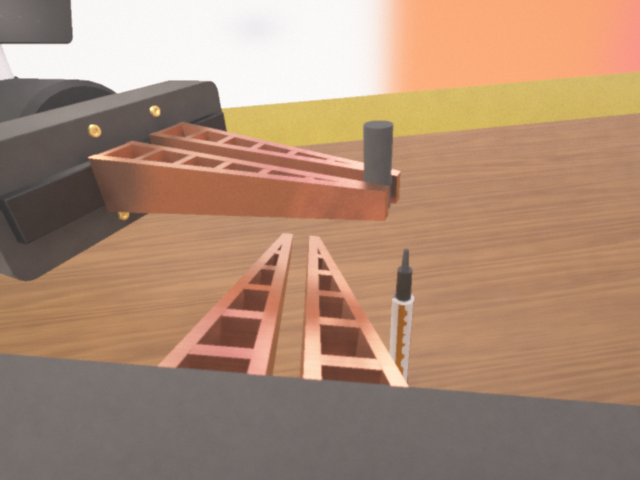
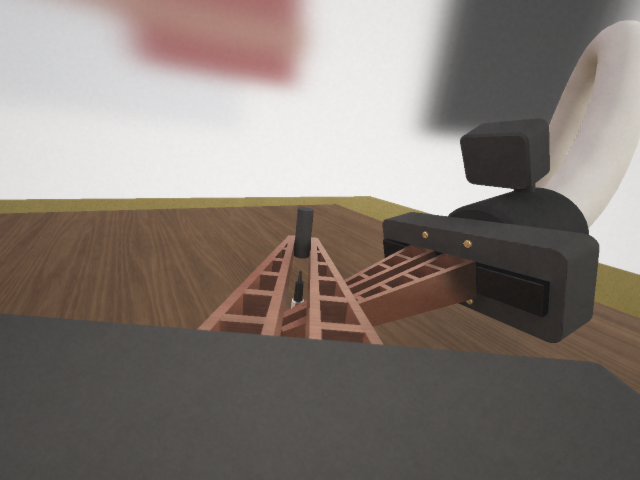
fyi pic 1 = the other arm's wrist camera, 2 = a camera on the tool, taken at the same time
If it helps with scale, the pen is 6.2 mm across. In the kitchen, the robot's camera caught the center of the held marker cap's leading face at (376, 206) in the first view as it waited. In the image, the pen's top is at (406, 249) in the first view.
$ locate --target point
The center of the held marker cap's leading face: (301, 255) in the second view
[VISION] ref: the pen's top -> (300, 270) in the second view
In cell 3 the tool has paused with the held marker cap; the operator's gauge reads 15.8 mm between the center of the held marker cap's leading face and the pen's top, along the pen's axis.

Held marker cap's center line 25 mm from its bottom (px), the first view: (378, 138)
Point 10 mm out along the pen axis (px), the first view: (407, 226)
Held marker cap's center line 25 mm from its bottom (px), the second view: (305, 216)
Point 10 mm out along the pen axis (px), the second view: (302, 257)
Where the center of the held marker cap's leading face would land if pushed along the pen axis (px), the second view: (299, 278)
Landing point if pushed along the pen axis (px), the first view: (376, 243)
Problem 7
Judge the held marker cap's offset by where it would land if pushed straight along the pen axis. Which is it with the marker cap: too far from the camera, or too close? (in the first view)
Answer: Too far from the camera, 3.5 mm.
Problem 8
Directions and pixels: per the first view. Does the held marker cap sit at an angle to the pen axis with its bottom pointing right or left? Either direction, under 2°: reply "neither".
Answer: neither
